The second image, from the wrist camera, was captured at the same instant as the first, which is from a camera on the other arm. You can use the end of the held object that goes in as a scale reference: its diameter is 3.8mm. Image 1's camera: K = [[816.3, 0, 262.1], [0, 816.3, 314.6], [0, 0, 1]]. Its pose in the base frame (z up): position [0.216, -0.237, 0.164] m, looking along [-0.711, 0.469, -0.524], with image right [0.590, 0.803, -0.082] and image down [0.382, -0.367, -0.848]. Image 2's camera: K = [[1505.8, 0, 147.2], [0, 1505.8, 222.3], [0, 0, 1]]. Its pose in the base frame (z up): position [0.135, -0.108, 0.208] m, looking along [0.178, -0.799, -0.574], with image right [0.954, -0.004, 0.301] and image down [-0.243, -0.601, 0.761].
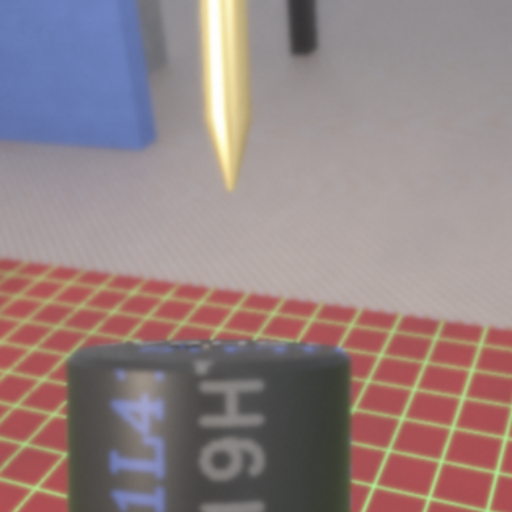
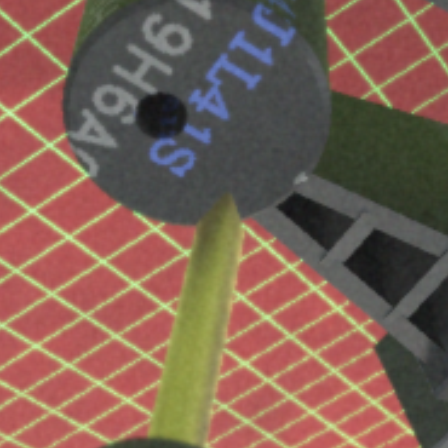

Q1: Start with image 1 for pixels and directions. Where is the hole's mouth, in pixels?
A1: (194, 346)
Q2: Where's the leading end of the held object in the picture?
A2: (231, 190)
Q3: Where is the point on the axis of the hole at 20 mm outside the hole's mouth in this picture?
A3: (193, 117)
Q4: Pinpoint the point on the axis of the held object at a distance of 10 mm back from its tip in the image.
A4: (226, 68)
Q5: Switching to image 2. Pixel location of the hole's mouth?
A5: (161, 116)
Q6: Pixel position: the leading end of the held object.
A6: (227, 194)
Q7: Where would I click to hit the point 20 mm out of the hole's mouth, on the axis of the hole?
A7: (143, 240)
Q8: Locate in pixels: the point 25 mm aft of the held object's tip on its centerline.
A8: (187, 388)
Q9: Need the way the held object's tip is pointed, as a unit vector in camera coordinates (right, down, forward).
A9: [0.15, -0.53, 0.83]
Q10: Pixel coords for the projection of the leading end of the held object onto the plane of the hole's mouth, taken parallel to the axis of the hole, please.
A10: (232, 117)
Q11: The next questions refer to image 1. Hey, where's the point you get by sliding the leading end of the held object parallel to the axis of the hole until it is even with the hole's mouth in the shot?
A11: (231, 351)
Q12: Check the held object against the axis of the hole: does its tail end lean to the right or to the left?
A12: Left
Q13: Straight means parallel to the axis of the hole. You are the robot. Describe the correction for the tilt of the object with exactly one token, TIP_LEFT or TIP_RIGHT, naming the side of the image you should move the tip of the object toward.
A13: TIP_LEFT
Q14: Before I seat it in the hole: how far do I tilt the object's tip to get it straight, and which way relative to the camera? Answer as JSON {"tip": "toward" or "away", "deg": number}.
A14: {"tip": "away", "deg": 4}
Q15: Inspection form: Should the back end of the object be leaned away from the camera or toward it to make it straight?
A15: The back end should be leaned 4° toward the camera.
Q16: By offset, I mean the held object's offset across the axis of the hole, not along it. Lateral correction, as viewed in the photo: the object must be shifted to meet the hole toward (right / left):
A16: Left
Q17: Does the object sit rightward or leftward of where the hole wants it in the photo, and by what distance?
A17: Rightward, 3 mm
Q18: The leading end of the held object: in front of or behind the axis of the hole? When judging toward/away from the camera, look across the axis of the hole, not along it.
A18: In front
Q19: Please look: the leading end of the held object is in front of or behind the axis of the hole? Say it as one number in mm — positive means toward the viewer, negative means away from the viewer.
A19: +5
